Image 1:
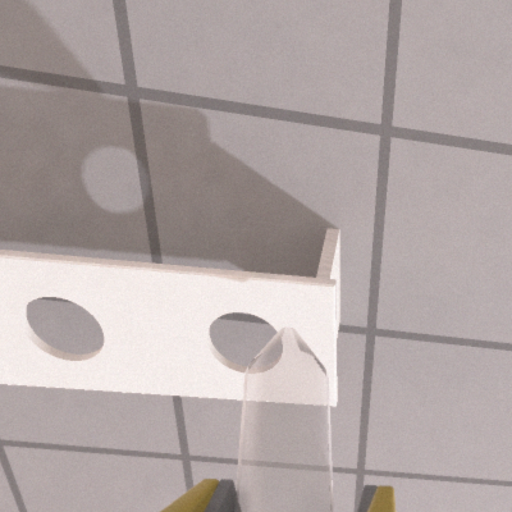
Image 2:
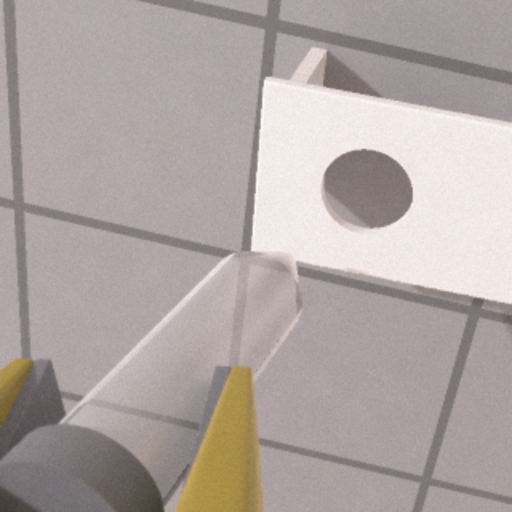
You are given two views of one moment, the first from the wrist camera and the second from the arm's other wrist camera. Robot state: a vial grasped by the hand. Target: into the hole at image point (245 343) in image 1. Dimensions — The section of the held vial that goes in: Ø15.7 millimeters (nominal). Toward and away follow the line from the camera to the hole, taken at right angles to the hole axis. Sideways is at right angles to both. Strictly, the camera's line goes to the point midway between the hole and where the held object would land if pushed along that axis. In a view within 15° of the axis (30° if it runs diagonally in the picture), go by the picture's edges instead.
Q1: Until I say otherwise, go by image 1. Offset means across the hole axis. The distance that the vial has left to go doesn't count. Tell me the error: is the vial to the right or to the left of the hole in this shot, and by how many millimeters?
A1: To the right, 8 millimeters
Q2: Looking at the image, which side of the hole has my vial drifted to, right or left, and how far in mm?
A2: Right, 8 mm
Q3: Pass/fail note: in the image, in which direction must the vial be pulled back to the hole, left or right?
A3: Left
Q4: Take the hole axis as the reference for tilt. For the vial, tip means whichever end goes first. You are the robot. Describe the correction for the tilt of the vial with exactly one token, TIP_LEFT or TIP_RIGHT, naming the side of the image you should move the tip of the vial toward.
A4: TIP_RIGHT
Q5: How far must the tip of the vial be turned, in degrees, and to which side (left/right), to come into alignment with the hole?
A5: 8 degrees, right
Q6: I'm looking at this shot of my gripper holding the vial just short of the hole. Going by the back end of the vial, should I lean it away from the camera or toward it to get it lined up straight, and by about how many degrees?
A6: Toward the camera, 2°
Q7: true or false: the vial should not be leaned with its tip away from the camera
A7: false
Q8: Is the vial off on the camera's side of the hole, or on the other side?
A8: the camera's side
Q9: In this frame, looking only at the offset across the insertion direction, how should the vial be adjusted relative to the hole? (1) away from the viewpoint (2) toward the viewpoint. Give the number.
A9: 1
